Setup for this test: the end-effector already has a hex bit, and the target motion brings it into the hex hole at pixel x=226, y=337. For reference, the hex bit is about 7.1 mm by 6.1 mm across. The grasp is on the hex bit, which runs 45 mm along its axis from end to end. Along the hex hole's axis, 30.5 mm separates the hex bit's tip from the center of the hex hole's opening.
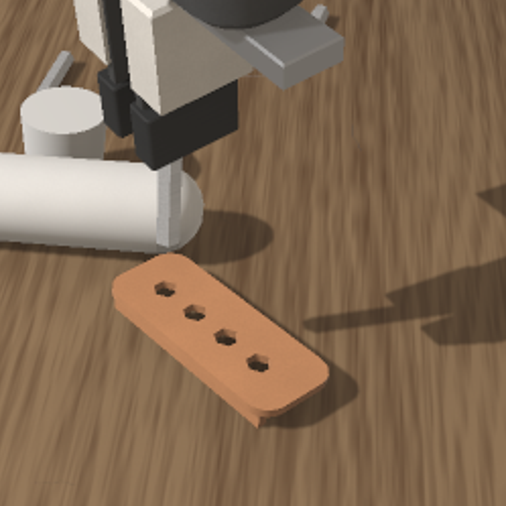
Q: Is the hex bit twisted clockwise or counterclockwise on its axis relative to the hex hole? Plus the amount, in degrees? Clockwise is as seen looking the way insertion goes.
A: Can't tell exactly from this view: probably between 26 degrees clockwise and 4 degrees counterclockwise. A closer look or another angle would help.
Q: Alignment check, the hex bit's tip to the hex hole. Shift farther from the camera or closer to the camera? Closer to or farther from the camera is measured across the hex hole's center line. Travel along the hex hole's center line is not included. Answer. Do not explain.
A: Closer
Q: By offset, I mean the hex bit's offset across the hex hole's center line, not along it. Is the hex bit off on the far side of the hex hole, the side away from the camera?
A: Yes
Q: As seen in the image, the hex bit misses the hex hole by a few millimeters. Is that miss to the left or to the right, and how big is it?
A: To the left, 19.4 mm
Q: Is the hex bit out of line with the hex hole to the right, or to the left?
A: left
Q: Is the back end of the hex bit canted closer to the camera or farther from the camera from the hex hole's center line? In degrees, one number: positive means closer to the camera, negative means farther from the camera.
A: -2
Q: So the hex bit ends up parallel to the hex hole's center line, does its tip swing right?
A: No
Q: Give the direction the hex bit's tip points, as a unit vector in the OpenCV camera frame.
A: [0.06, 0.72, 0.70]
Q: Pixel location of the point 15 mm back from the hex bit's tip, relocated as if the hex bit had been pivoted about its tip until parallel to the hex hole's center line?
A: (171, 196)
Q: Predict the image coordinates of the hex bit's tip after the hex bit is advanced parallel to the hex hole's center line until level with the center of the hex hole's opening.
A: (161, 322)
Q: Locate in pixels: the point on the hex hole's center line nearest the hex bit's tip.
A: (237, 255)
